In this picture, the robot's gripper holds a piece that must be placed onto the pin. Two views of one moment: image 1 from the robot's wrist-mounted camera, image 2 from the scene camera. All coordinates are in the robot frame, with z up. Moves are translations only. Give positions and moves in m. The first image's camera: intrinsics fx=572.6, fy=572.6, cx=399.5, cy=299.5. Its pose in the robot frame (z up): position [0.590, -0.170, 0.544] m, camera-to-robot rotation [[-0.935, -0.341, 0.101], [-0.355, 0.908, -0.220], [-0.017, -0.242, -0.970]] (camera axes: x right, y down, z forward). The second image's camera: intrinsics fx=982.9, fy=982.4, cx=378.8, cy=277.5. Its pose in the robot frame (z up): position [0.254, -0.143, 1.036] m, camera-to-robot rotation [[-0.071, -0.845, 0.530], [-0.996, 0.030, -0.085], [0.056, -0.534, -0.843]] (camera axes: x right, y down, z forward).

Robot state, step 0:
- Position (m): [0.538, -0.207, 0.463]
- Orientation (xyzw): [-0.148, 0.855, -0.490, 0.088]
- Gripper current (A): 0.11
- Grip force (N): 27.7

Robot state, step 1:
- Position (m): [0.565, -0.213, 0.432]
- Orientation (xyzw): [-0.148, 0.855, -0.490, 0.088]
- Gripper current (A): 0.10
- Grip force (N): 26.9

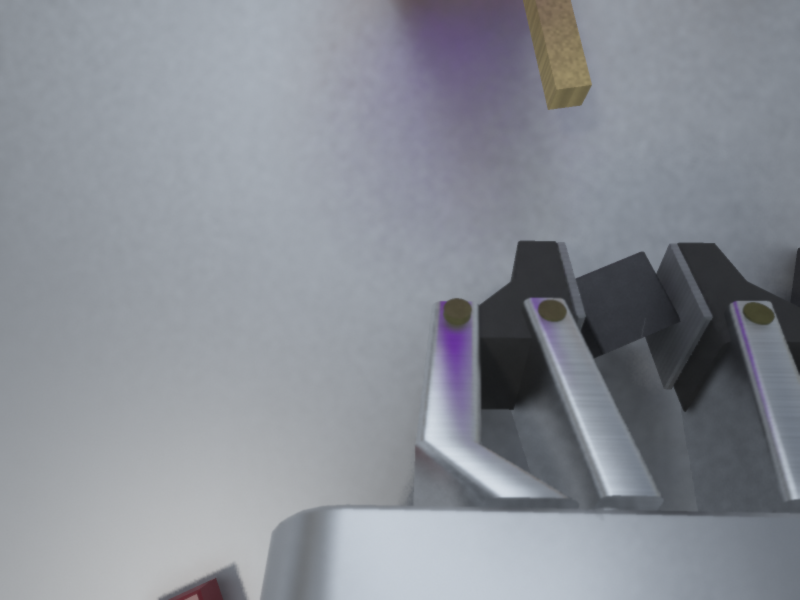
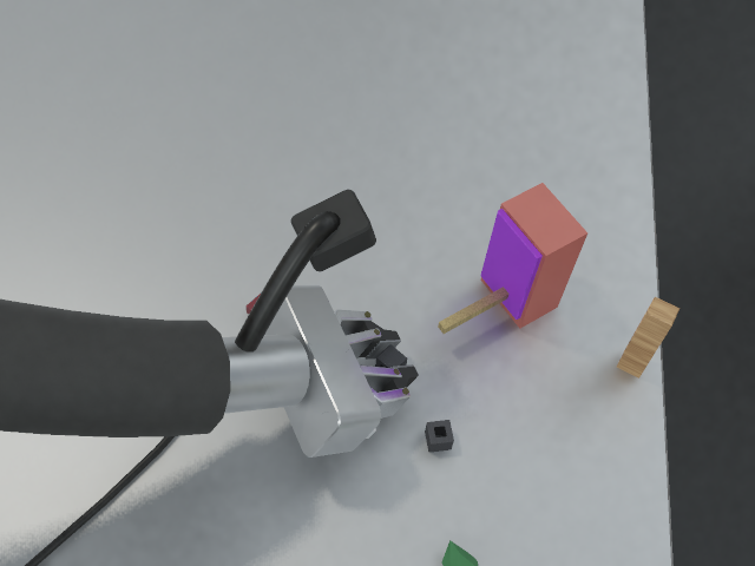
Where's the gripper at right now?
[0.565, -0.213, 0.432]
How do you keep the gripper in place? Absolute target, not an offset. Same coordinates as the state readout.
[0.565, -0.213, 0.432]
